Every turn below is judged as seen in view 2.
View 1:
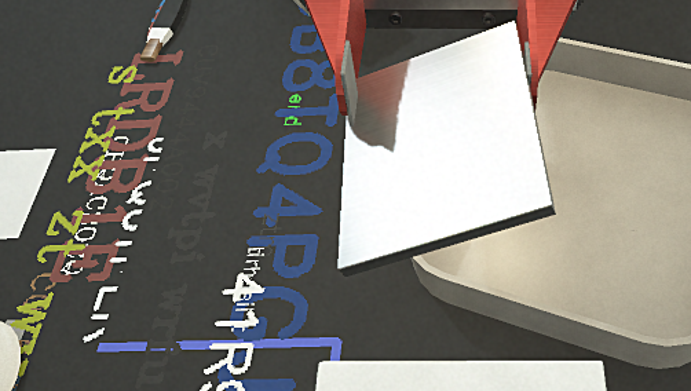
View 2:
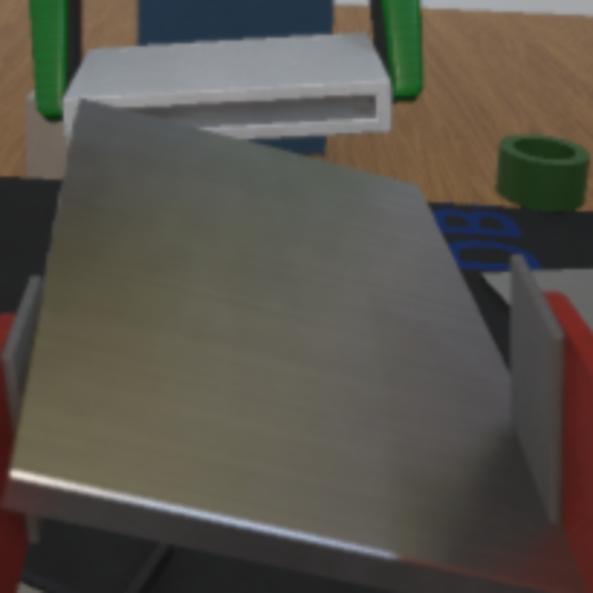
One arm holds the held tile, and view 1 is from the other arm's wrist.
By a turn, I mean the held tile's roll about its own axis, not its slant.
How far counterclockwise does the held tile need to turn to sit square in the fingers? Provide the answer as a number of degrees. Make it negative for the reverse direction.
21

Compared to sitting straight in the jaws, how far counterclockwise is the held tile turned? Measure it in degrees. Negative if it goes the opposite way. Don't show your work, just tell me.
-21

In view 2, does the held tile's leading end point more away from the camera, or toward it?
away

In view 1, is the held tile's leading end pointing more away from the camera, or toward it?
toward
